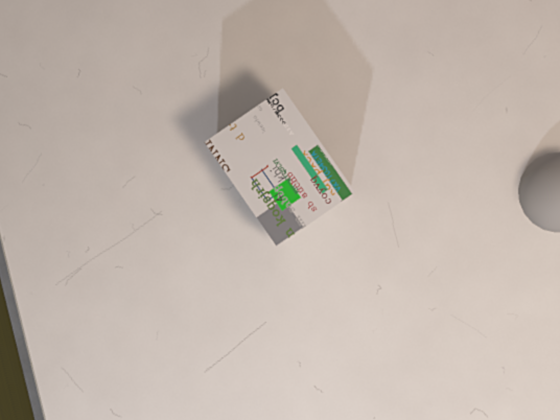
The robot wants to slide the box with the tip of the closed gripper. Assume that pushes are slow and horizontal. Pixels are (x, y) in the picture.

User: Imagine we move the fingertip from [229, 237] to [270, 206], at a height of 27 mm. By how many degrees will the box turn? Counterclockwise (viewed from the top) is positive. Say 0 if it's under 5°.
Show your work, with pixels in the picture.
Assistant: In the picture, it goes mostly right.
The center of mass is at [281, 170].
The push's line passes below the center of mass.
Pushing right, below the center of mass, turns it counterclockwise.
Answer: 8
